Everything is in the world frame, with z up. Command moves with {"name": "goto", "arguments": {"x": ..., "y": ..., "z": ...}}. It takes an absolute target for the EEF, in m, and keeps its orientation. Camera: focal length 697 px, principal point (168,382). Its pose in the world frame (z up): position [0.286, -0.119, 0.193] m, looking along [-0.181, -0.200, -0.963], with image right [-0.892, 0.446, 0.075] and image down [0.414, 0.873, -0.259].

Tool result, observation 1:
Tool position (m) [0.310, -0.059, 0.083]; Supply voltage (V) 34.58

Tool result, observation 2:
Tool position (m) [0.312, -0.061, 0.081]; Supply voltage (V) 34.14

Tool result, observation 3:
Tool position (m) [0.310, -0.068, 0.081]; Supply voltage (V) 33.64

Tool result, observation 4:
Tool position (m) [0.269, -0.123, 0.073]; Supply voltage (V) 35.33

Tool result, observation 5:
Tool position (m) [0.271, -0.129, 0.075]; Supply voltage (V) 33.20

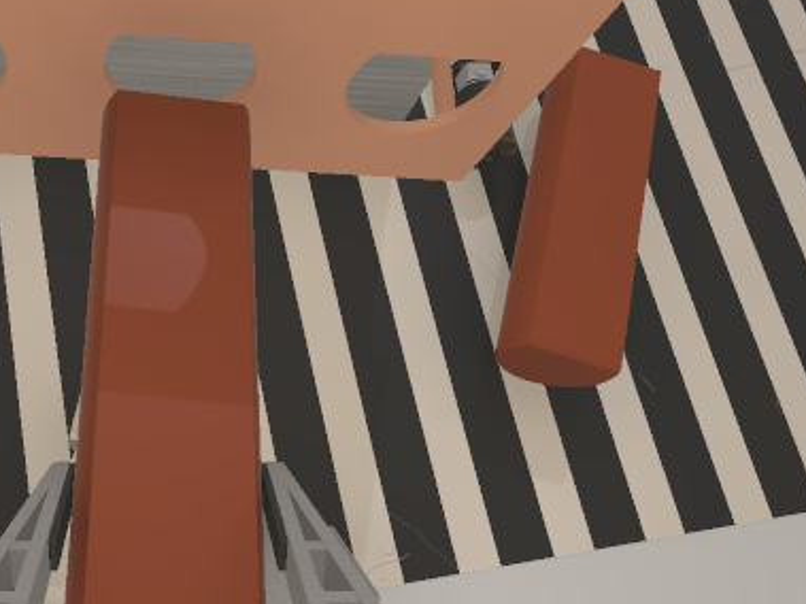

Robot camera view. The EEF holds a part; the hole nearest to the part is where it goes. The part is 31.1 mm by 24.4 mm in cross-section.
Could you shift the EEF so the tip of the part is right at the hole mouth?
{"name": "goto", "arguments": {"x": 0.266, "y": -0.137, "z": 0.080}}
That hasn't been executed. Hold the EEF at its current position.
{"name": "goto", "arguments": {"x": 0.271, "y": -0.129, "z": 0.075}}
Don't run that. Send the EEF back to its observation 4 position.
{"name": "goto", "arguments": {"x": 0.269, "y": -0.123, "z": 0.073}}
